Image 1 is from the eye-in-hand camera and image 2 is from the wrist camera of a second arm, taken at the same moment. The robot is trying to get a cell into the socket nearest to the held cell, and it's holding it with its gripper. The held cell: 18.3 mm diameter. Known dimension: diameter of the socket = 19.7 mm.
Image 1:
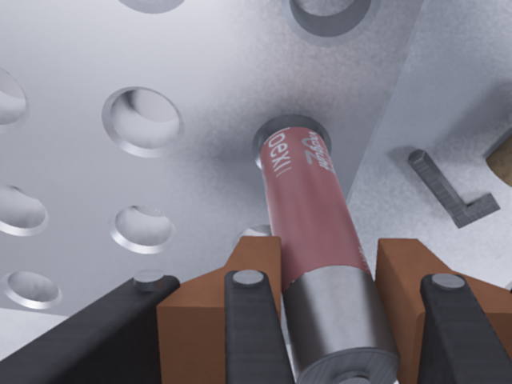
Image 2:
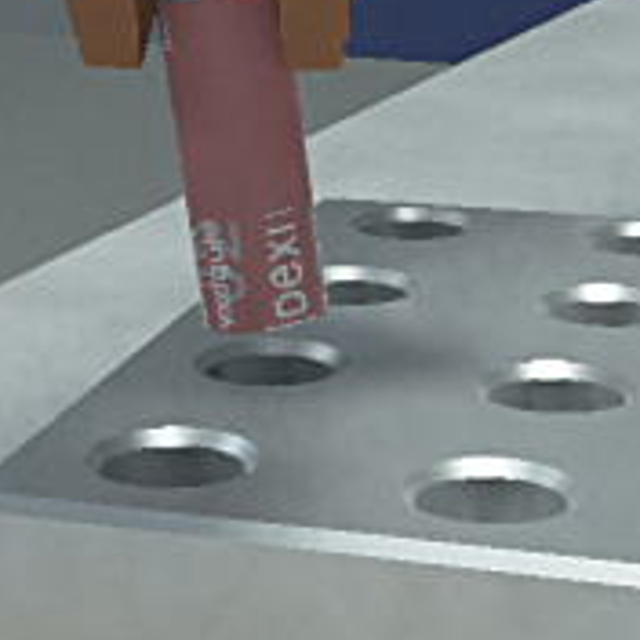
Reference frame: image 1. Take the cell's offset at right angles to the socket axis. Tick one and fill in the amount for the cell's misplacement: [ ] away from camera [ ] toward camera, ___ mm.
Toward camera, 4 mm
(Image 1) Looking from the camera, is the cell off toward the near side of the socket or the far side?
Near side
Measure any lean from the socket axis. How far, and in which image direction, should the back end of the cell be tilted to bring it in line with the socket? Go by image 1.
7.6° to the left
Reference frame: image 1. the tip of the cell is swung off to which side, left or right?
left
